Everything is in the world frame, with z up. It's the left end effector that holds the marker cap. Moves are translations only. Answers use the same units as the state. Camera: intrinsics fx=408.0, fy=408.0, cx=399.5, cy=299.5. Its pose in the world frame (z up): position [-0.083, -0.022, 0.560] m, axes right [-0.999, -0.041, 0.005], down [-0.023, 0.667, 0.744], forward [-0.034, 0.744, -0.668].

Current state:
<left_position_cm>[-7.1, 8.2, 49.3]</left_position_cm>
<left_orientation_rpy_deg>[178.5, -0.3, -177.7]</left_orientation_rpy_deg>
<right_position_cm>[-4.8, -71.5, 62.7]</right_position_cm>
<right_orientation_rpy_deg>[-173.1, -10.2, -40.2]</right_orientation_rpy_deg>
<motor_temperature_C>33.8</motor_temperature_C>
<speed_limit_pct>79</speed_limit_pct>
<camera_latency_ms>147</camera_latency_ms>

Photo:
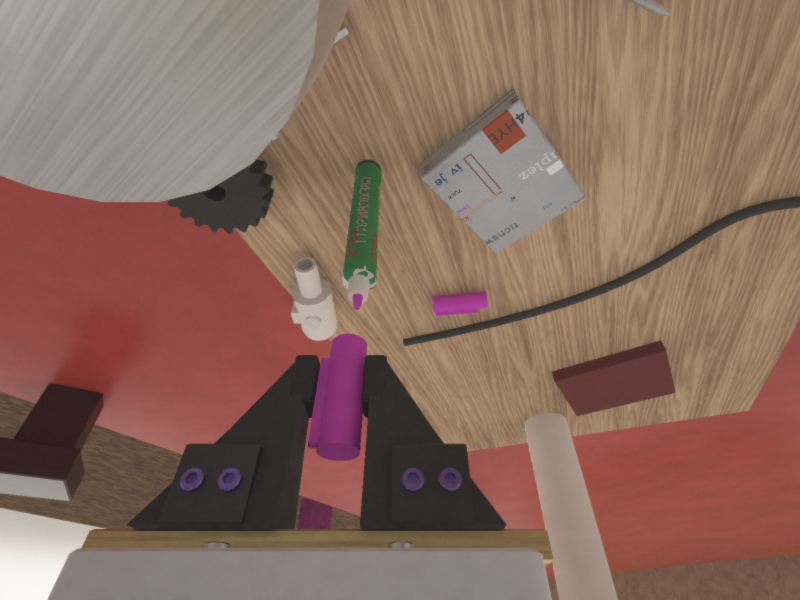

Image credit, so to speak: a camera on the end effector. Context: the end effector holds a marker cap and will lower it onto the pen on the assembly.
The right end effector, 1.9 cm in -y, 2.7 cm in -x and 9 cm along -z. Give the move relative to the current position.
[-2.7, -1.9, -9.0]
